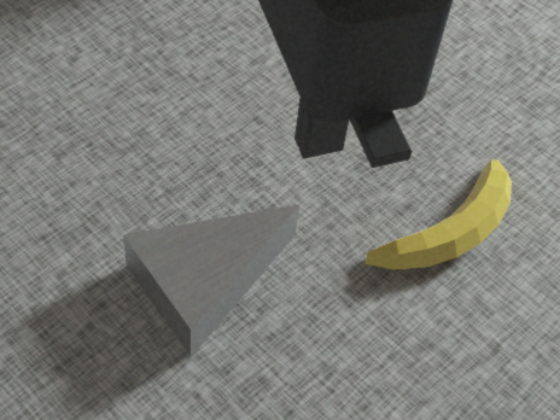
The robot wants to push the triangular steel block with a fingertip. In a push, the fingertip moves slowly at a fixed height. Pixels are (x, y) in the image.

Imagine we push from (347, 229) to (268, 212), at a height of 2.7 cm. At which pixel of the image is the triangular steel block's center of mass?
(205, 269)

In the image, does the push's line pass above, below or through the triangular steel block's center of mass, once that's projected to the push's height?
Above it

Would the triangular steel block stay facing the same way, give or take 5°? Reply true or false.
false
